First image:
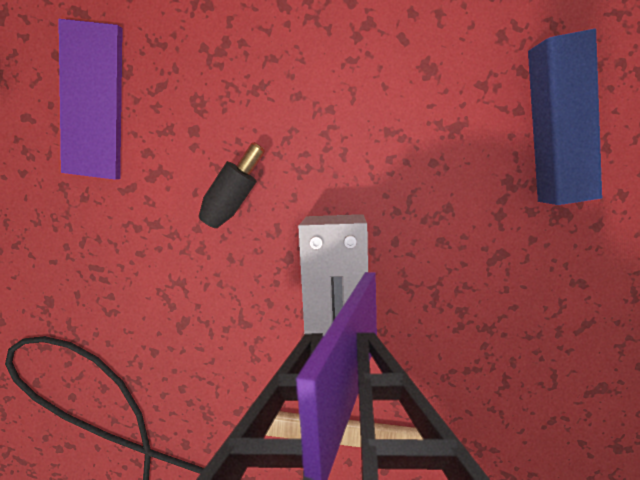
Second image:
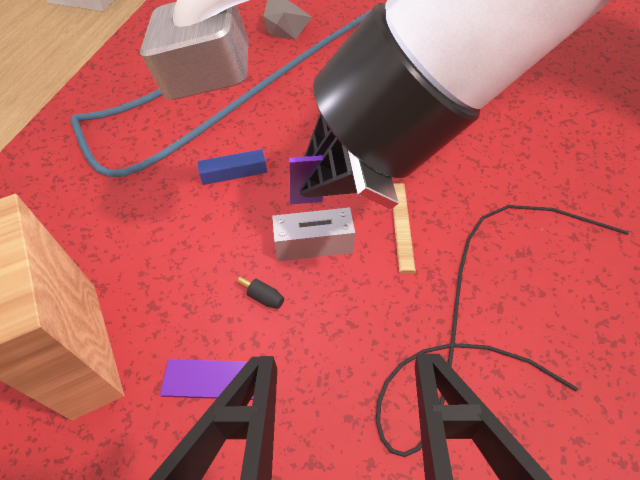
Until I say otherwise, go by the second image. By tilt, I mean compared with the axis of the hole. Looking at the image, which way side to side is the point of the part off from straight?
Left

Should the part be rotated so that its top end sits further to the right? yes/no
no

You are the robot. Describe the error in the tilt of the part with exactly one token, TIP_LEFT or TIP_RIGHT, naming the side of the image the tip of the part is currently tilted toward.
TIP_LEFT

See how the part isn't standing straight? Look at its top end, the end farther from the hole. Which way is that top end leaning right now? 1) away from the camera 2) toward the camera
2

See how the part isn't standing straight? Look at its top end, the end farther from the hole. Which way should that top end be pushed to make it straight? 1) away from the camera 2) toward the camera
1

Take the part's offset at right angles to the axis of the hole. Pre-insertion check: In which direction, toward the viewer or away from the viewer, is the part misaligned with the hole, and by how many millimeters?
Away from the viewer, 9.7 mm

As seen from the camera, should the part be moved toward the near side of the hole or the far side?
near

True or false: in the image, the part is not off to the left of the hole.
False

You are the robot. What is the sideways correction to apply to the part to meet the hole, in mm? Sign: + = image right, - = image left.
+5.6 mm
